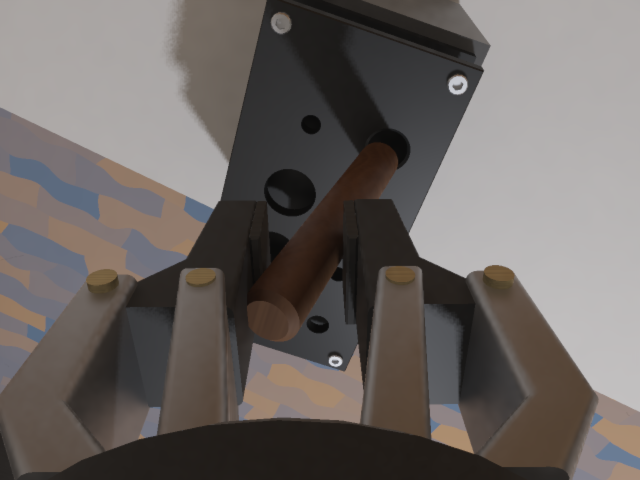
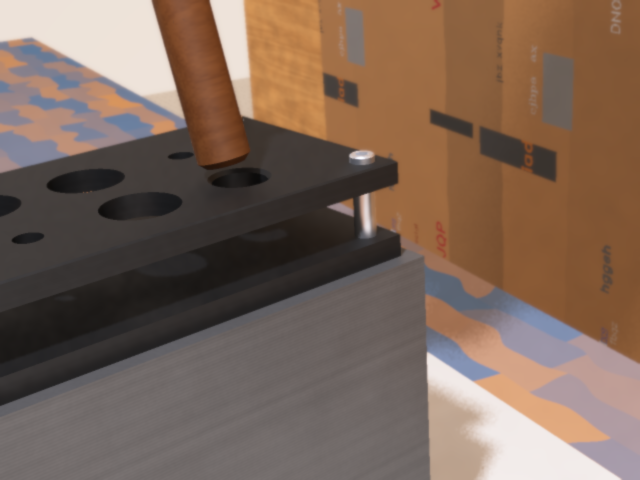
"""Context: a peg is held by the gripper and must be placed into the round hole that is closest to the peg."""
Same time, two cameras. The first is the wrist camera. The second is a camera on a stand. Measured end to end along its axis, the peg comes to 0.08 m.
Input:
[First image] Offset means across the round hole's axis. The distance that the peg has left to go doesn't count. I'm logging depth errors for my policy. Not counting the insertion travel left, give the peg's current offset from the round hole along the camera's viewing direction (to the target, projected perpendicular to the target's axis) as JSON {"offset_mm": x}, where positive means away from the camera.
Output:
{"offset_mm": 2}
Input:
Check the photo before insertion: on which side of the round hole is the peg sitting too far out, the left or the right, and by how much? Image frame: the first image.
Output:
The left, 2 mm
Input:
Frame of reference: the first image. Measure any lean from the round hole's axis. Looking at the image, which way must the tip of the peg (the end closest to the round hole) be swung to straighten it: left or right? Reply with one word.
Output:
left
